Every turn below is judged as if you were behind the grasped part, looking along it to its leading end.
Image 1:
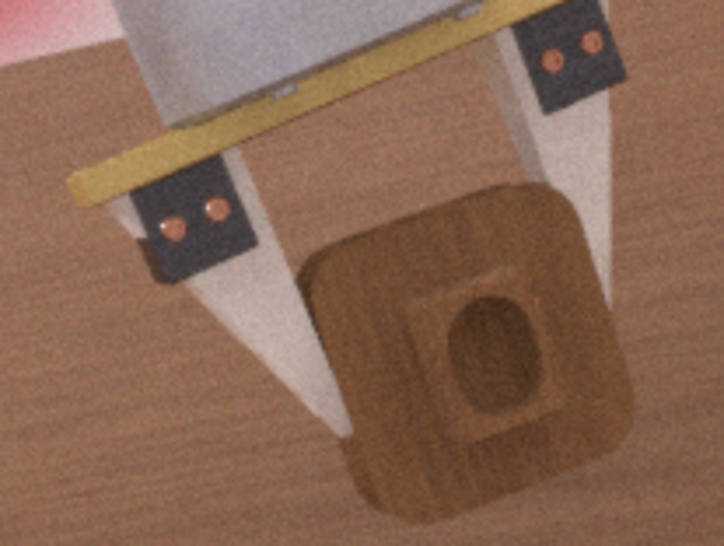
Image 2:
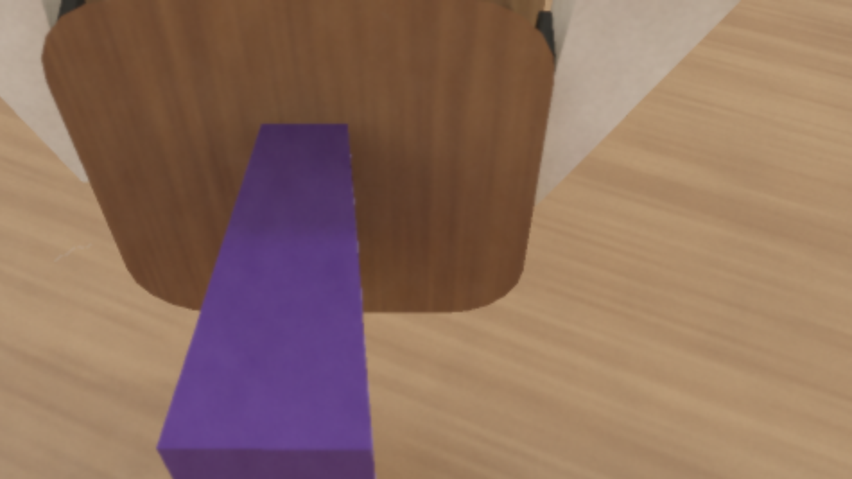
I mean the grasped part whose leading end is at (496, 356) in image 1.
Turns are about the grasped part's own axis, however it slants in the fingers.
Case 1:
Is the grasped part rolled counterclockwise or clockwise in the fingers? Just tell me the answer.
Counterclockwise
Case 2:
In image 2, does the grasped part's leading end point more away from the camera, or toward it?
Away
